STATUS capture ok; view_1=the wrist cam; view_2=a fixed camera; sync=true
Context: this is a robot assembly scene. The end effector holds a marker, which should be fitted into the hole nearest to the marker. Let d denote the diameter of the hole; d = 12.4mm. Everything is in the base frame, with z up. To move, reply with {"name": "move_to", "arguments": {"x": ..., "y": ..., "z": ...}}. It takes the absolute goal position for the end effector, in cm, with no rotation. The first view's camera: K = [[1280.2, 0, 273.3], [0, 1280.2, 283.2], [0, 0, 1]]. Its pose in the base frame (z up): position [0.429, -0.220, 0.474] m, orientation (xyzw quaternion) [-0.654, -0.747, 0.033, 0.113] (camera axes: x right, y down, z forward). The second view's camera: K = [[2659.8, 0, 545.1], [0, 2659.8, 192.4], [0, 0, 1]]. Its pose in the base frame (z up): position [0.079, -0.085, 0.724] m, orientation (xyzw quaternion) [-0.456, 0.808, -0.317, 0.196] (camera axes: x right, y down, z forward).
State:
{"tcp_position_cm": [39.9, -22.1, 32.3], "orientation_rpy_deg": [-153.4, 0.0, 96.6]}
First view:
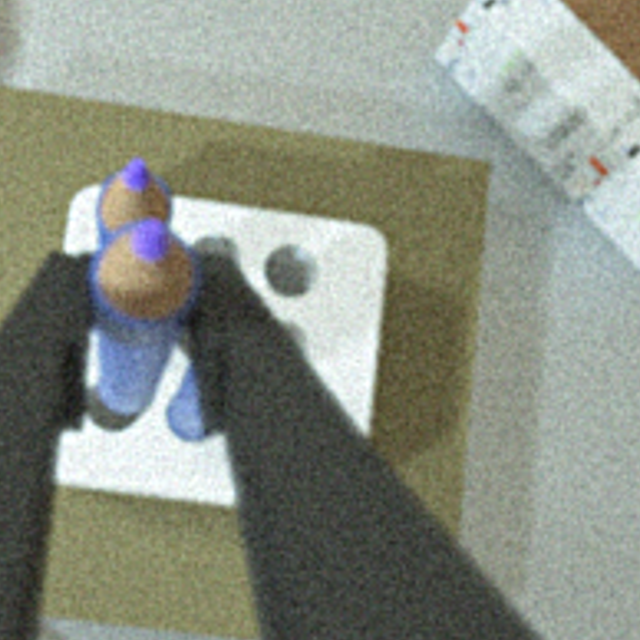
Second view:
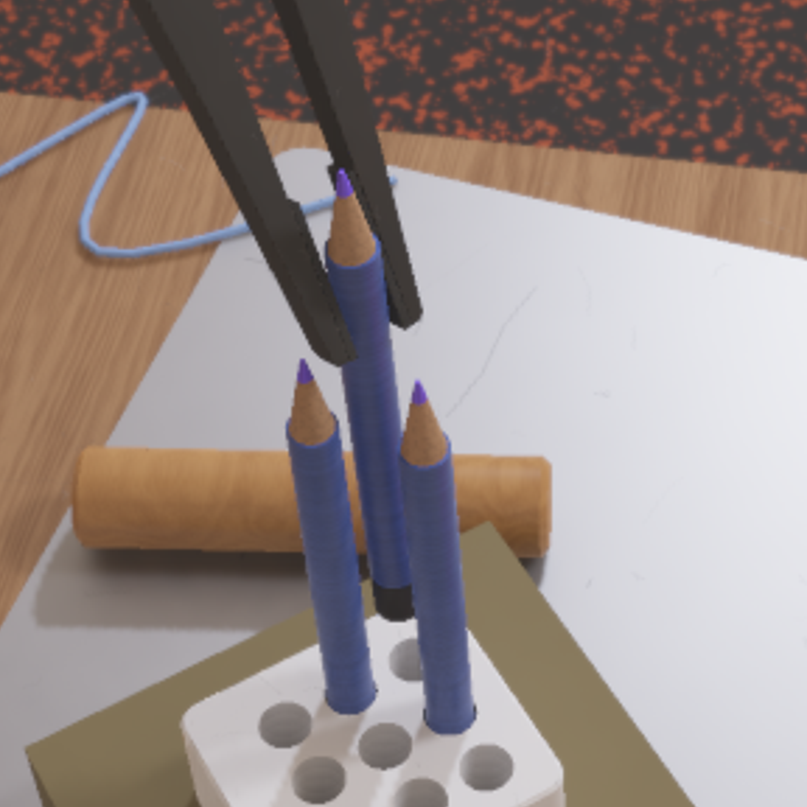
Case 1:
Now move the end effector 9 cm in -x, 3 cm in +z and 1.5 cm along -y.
{"name": "move_to", "arguments": {"x": 30.9, "y": -23.6, "z": 35.3}}
